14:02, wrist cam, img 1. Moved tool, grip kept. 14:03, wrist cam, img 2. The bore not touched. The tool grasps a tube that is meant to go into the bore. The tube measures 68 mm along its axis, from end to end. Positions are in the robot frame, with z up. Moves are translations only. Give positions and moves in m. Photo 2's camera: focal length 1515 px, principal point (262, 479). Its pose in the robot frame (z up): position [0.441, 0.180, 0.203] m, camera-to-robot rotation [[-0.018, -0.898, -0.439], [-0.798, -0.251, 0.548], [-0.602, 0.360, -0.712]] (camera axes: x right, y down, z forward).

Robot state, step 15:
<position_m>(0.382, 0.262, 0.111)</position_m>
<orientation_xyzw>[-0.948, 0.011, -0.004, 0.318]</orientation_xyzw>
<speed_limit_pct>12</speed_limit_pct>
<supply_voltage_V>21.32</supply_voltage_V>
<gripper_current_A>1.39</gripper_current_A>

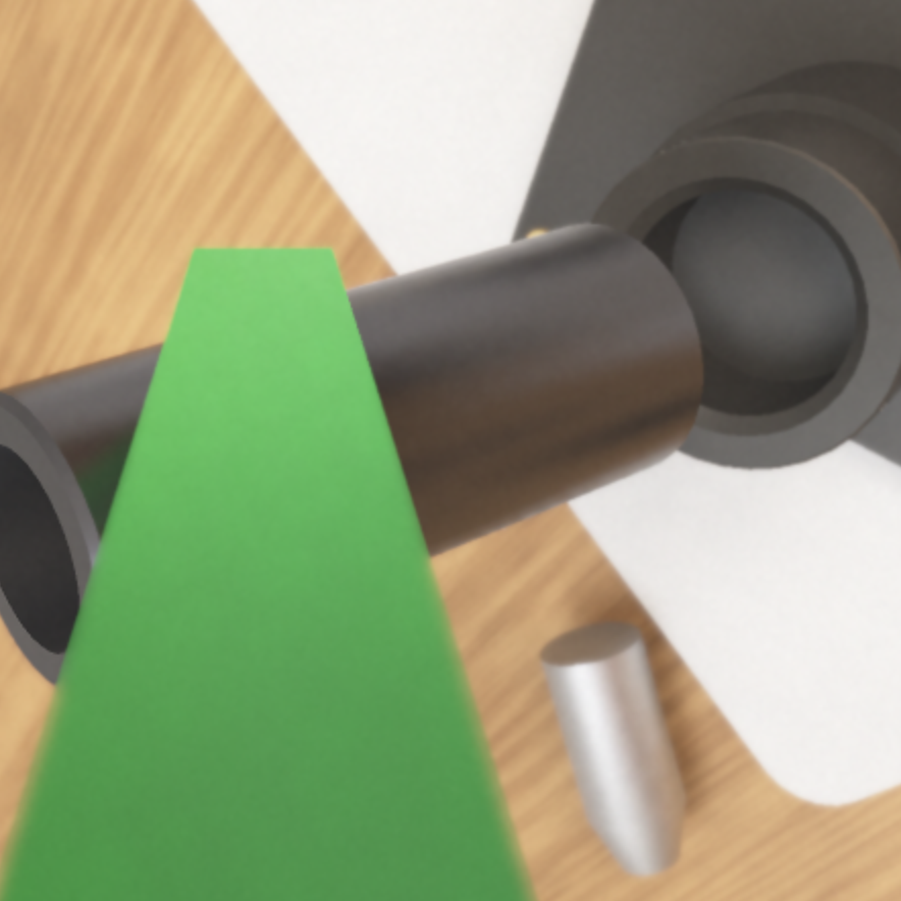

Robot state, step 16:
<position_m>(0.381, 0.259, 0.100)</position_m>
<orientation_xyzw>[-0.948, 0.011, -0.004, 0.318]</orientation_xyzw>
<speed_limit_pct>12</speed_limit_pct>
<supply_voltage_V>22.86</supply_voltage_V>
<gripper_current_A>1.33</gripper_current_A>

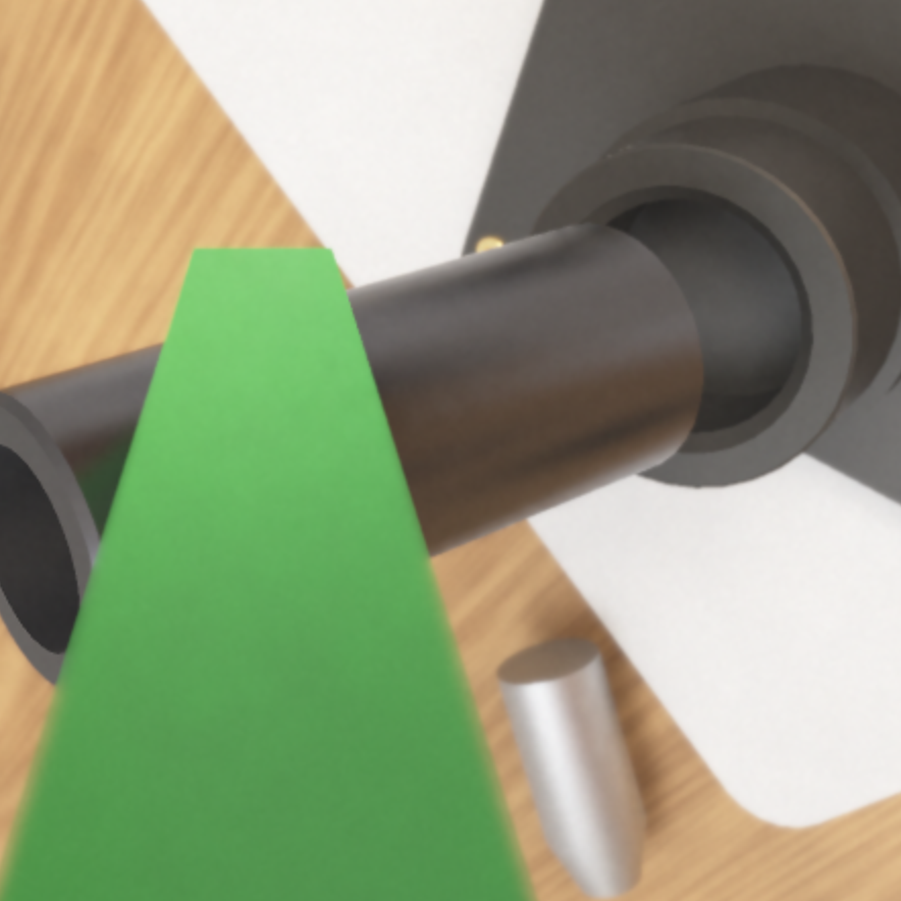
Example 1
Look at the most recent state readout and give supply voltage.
22.86 V
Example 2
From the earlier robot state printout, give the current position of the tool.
(0.381, 0.259, 0.100)
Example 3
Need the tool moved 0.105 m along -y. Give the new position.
(0.381, 0.154, 0.100)
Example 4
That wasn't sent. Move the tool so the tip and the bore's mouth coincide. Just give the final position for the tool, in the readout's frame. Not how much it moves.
(0.380, 0.257, 0.086)
